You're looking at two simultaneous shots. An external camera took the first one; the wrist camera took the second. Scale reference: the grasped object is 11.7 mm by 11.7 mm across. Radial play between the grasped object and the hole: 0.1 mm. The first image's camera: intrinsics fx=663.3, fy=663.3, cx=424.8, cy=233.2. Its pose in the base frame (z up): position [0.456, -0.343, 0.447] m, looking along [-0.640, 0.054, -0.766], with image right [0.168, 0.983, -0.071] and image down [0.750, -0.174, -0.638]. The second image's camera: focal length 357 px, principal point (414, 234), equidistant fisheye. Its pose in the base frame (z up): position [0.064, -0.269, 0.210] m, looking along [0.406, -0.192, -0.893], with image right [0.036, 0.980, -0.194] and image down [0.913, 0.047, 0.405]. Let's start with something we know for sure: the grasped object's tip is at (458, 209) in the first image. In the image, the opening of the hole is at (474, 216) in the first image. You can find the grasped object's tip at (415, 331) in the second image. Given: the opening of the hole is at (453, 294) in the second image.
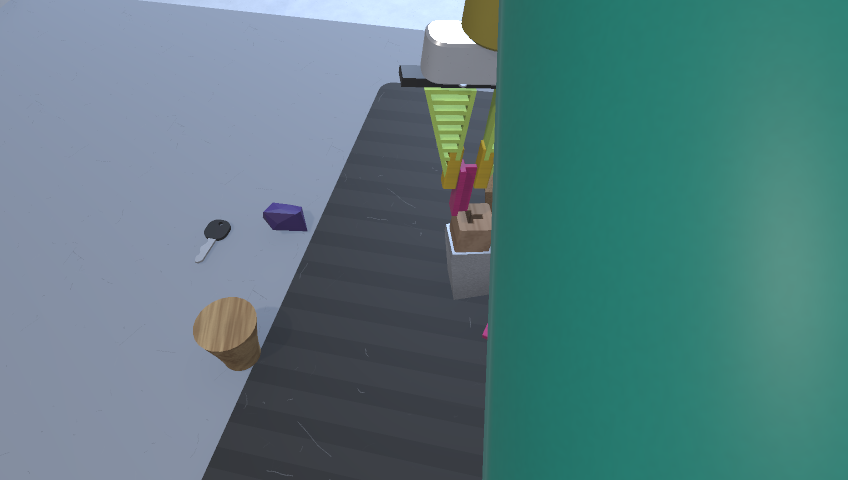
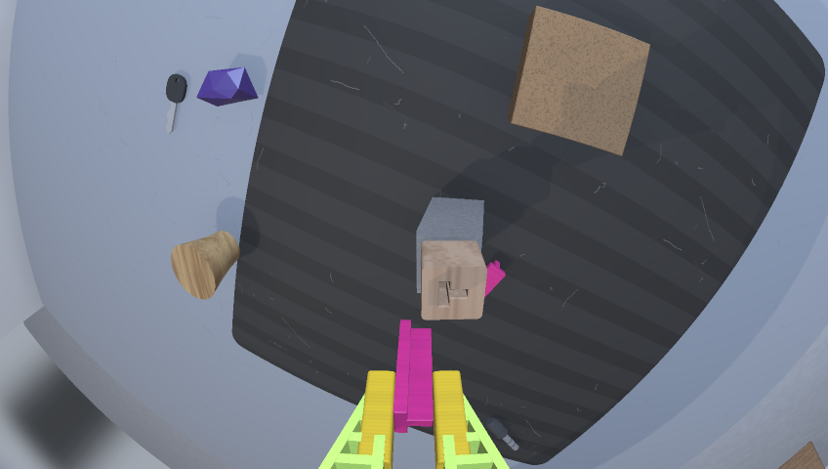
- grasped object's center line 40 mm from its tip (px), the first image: (467, 168)
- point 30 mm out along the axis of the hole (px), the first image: (482, 187)
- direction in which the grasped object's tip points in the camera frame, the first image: [-0.11, 0.63, 0.77]
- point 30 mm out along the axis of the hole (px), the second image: (461, 342)
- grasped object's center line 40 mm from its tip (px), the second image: (413, 415)
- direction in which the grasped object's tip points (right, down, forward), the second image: [0.02, -0.44, 0.90]
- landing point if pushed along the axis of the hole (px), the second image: (415, 308)
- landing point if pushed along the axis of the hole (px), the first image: (455, 224)

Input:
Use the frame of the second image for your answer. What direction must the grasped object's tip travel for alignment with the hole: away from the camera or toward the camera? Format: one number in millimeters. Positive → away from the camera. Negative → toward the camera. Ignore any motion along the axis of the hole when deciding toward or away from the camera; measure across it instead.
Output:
-5.4

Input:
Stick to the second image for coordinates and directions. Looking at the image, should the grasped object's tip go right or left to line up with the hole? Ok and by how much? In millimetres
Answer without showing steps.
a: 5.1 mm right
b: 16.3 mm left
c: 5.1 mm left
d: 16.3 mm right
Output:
d

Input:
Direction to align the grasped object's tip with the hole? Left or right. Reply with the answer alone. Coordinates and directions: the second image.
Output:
right

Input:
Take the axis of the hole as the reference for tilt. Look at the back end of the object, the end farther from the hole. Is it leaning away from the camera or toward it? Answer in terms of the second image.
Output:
Away

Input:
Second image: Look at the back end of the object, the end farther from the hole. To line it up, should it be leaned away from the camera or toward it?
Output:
Toward it

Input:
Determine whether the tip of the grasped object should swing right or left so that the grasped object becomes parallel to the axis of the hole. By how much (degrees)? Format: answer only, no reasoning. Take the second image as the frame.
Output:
left, 1°
